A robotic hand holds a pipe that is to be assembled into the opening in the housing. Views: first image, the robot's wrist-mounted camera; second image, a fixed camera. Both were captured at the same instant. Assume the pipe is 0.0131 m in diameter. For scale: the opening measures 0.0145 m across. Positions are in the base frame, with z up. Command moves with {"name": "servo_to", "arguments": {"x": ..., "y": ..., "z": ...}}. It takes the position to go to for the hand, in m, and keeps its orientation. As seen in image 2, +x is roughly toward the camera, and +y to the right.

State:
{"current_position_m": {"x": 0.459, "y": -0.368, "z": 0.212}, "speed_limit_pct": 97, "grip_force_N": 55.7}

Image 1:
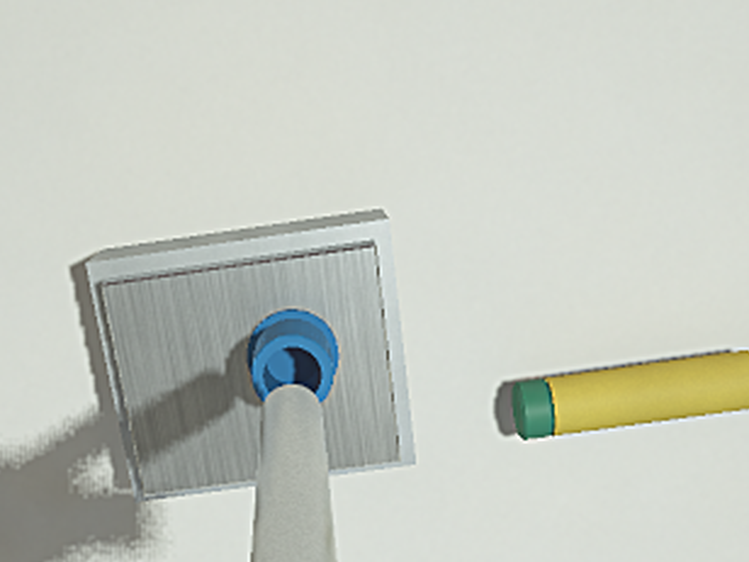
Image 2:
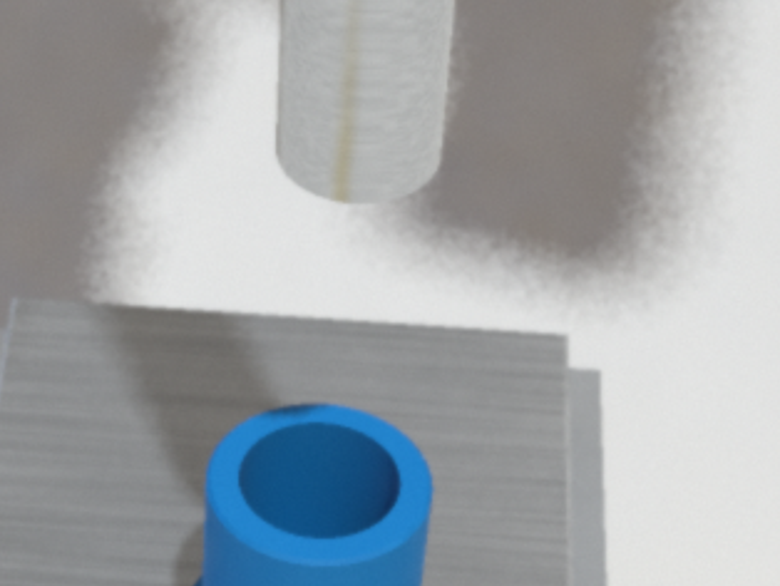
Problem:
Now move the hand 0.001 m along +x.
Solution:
{"name": "servo_to", "arguments": {"x": 0.460, "y": -0.368, "z": 0.212}}
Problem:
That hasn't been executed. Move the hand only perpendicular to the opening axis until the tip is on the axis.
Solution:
{"name": "servo_to", "arguments": {"x": 0.459, "y": -0.369, "z": 0.212}}
